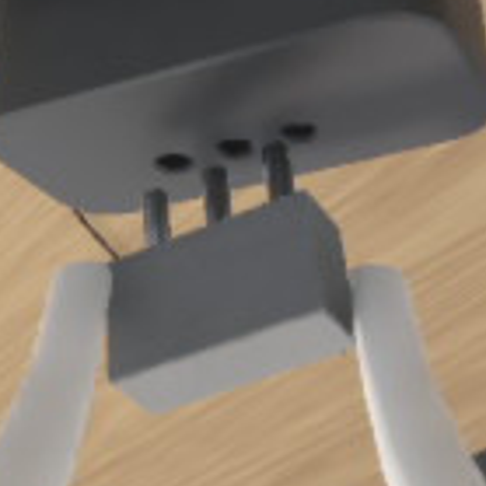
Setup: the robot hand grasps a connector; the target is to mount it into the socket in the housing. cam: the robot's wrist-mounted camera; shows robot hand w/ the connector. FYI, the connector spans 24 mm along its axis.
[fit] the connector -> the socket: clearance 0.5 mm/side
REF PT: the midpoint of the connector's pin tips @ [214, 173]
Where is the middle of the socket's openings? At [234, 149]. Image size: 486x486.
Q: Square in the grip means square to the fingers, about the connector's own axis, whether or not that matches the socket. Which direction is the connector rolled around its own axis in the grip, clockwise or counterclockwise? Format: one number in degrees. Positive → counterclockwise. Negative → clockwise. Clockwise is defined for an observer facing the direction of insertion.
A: 28

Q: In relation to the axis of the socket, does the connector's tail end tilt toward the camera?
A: Yes

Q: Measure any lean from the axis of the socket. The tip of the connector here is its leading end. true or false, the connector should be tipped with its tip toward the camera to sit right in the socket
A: true

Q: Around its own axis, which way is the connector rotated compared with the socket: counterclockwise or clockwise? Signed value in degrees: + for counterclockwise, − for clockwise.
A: 1

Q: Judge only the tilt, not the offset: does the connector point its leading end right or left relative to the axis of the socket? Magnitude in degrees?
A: Left, 4°

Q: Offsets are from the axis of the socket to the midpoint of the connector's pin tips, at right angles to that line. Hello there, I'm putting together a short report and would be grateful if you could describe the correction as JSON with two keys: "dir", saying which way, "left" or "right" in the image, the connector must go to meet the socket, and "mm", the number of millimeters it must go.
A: {"dir": "right", "mm": 2}

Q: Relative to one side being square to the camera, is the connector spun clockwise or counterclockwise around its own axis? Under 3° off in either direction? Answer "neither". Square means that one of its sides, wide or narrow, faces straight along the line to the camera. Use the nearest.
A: Counterclockwise
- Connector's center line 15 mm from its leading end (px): [225, 286]
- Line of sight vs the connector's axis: 54°
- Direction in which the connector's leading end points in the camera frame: [-0.08, -0.70, 0.71]
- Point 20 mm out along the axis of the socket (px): [239, 318]
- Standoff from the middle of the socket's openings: 2 mm
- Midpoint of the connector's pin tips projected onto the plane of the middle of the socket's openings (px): [213, 161]
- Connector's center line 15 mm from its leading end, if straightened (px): [216, 298]
